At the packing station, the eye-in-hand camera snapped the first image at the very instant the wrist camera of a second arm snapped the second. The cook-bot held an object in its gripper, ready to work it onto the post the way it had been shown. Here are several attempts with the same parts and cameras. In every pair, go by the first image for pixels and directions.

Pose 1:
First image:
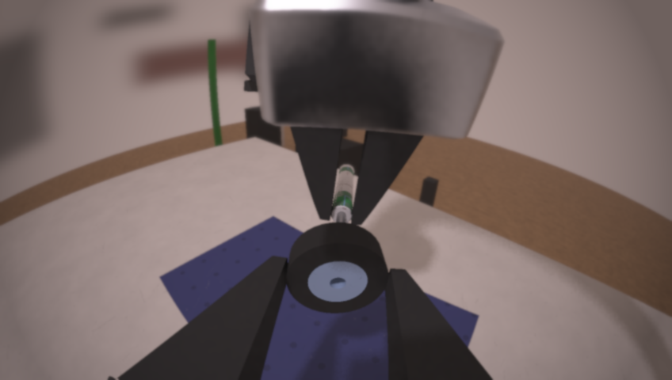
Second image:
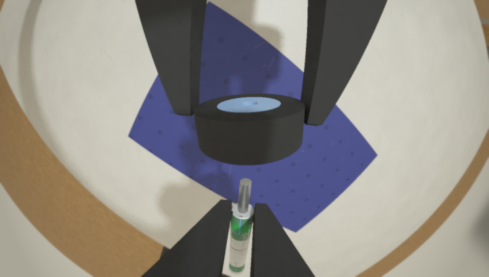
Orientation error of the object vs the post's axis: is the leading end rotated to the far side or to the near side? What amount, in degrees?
1° to the near side

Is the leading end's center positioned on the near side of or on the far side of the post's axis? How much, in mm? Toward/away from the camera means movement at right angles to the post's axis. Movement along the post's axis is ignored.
2 mm to the near side

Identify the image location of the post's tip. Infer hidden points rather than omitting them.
(339, 234)

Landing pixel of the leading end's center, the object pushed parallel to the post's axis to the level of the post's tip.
(339, 230)

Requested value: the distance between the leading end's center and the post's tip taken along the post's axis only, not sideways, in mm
24

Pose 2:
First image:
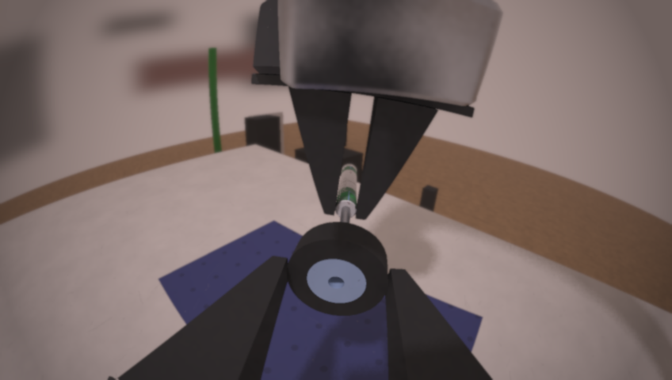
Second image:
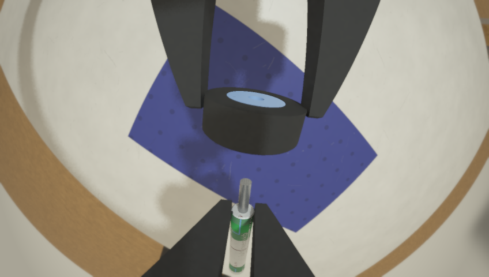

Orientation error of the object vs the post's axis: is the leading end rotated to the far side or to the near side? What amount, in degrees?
1° to the far side

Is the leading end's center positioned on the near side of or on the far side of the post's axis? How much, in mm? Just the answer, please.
4 mm to the far side

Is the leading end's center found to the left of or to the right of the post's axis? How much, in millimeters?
0 mm

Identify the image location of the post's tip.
(344, 226)

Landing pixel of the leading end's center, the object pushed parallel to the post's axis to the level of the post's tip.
(343, 232)

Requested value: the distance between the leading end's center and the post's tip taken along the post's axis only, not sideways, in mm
25

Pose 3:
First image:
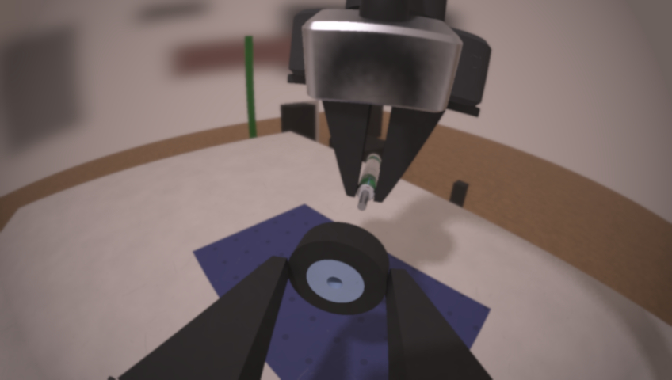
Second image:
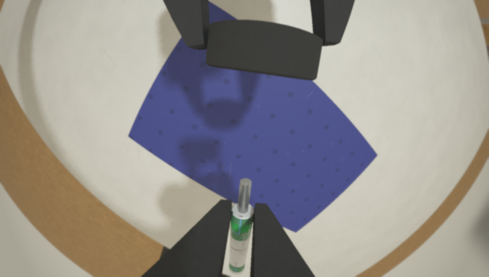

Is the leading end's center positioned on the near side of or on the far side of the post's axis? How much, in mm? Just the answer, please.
1 mm to the far side

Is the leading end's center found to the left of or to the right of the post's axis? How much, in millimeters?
2 mm left

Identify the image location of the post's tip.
(361, 206)

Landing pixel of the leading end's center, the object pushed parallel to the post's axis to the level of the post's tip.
(358, 207)

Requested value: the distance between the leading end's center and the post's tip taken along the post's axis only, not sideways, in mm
52

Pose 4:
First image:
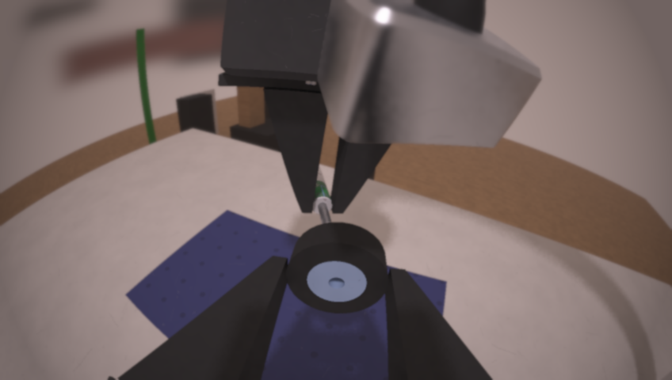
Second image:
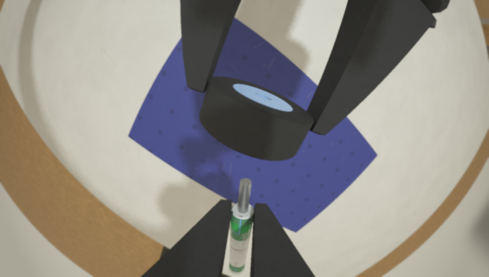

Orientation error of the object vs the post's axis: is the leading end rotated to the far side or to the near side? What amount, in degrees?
7° to the far side

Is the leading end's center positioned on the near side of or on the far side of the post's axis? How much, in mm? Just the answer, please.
1 mm to the near side

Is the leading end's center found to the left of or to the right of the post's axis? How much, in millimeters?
1 mm right

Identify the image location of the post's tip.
(327, 226)

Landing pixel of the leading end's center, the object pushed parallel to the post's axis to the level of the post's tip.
(328, 224)

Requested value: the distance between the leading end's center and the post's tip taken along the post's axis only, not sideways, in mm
28
